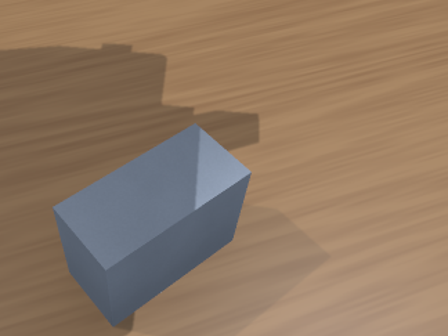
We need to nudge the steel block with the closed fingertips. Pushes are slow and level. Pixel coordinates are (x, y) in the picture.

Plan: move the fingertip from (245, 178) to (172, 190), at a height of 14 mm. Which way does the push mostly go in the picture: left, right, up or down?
left

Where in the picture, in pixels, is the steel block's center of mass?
(153, 225)

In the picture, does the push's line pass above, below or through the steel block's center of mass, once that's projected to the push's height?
Above it

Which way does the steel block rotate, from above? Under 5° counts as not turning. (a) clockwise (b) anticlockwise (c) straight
b
